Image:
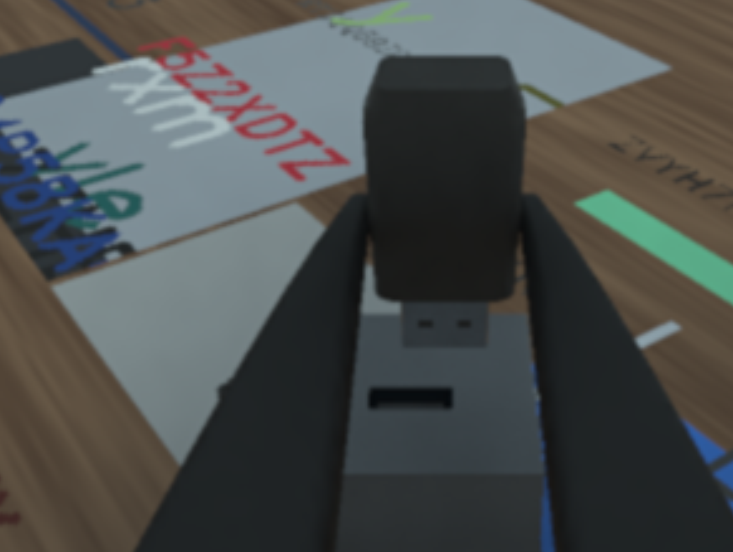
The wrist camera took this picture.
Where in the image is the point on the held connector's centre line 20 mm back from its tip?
x=444, y=242
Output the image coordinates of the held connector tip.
x=445, y=335
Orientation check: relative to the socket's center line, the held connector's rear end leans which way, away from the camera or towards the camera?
Towards
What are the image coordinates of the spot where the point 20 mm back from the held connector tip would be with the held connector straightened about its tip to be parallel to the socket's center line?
x=445, y=215
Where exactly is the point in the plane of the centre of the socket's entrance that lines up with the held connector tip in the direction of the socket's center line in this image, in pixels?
x=445, y=397
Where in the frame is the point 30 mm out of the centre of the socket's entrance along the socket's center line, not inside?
x=407, y=224
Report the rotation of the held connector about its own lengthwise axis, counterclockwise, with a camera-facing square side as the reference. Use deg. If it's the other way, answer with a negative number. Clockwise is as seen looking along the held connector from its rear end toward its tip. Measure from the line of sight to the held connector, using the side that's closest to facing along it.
-0.1
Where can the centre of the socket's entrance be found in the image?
x=410, y=397
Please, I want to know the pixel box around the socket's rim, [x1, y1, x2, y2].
[367, 386, 453, 409]
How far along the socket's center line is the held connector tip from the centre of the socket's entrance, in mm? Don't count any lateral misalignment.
11 mm
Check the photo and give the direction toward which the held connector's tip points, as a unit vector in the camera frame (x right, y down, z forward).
[0.00, 0.69, 0.73]
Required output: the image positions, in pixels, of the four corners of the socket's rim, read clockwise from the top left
x=368, y=387, x=452, y=386, x=453, y=409, x=367, y=409
